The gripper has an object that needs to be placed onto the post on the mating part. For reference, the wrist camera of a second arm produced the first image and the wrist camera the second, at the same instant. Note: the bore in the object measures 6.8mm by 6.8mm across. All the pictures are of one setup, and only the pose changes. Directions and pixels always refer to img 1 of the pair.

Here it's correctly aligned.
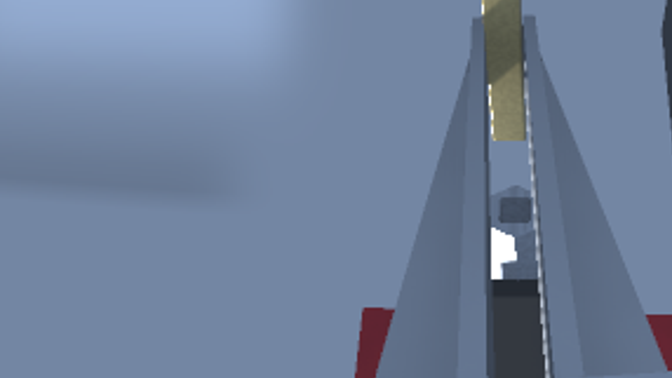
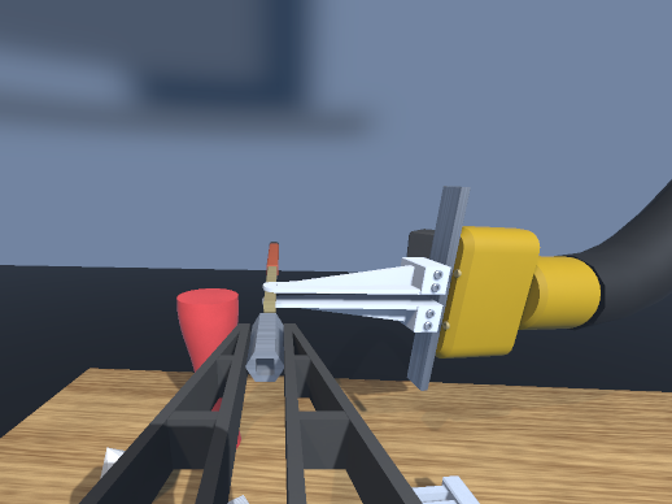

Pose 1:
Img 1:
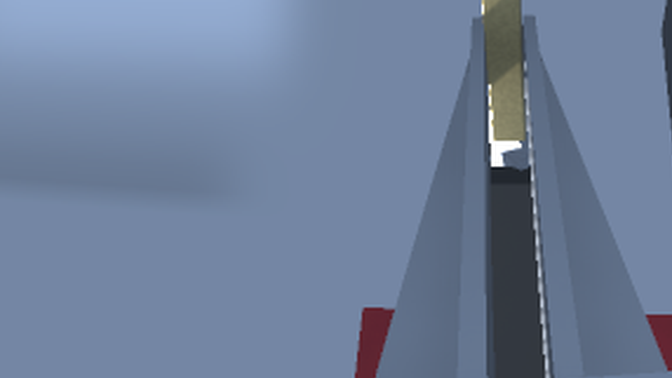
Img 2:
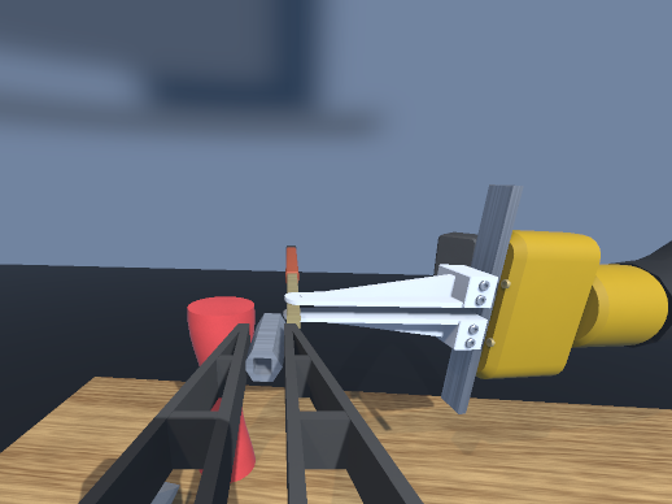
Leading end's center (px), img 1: (519, 95)
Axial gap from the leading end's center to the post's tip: 0.5 mm

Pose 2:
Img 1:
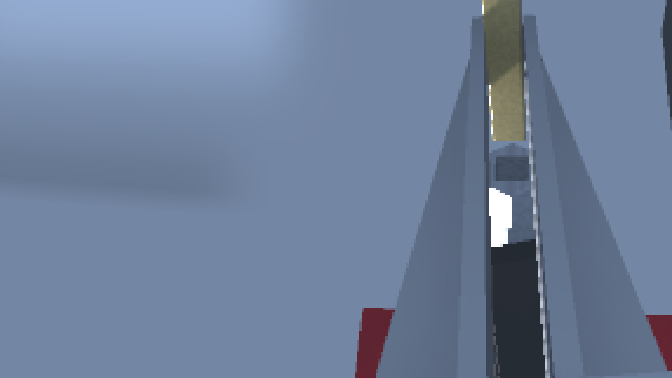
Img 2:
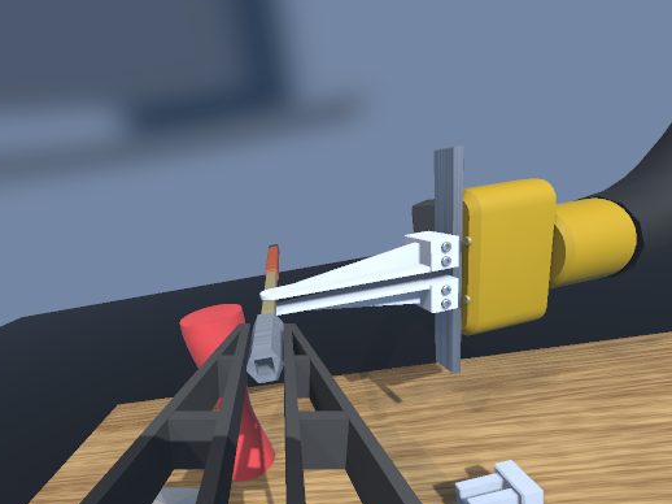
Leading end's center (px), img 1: (511, 168)
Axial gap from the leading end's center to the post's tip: 11.4 mm
